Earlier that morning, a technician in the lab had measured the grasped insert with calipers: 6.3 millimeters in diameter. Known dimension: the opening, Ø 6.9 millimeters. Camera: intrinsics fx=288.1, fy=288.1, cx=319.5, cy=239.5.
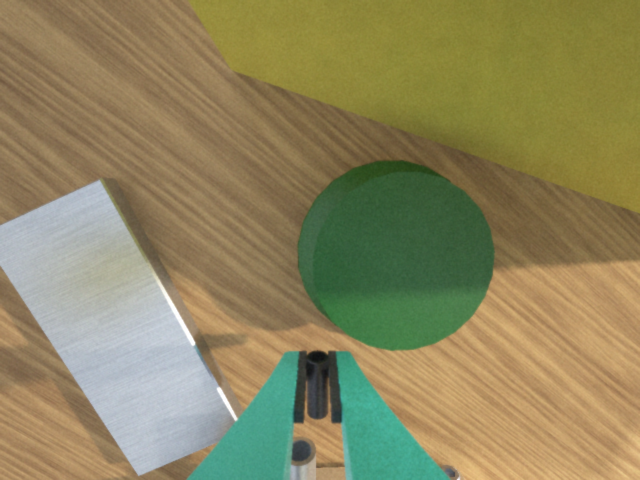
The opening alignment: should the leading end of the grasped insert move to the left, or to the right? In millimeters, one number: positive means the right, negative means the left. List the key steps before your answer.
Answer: Tip at (317, 410), opening at (299, 450)
Gap along the axis ≈ 9.5 mm
Pushed straight in, it lands at (317, 439)
Its miss has a component of 18.1 px to the right
Scale that way ≈ 3.46 px/mm
Offset = 18.1 / 3.46 = 5.2 mm
So: -5.2
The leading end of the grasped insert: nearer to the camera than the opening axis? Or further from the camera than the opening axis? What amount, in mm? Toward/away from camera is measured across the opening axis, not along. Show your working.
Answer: Tip at (317, 410), opening at (299, 450)
Gap along the axis ≈ 9.5 mm
Pushed straight in, it lands at (317, 439)
Its miss has a component of 10.6 px further from the camera
Scale that way ≈ 2.97 px/mm
Offset = 10.6 / 2.97 = 3.6 mm
So: 3.6 mm further
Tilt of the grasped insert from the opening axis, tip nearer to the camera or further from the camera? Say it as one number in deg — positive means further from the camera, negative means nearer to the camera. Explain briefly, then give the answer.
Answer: If it were straight, the grasped insert would be seen about 50° from end-on
It's seen about 47° from end-on
Its tail end leans 50 - 47 = 3° nearer to the camera, so its tip points further from the camera
So: 3
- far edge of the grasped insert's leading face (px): (317, 402)
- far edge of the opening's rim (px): (299, 440)
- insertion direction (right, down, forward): [-0.01, 0.99, 0.16]
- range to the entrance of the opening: 10.1 cm
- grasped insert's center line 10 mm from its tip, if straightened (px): (317, 379)
